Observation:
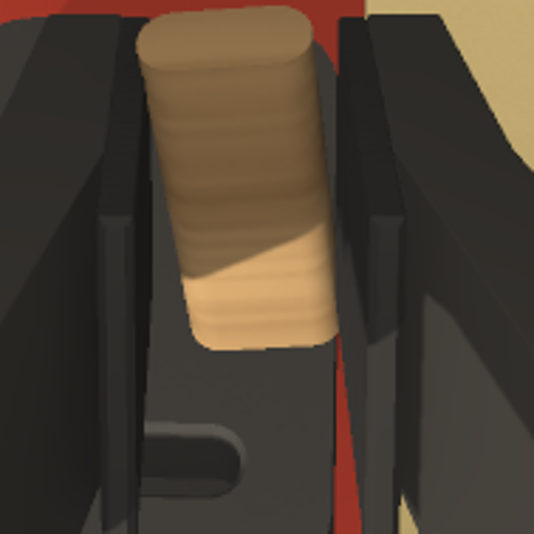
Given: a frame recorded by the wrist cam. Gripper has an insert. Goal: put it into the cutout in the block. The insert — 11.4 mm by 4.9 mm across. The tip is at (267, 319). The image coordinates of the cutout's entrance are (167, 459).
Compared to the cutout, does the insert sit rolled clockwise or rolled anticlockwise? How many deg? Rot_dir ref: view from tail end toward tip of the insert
Anticlockwise, 3°
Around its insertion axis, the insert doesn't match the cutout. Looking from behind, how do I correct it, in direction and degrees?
Clockwise by 3°
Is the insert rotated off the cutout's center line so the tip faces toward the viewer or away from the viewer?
Toward
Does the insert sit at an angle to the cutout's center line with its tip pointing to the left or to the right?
Right
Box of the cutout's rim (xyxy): [95, 428, 239, 492]
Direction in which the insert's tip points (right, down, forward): [0.10, 0.76, 0.65]
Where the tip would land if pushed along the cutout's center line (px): (276, 448)
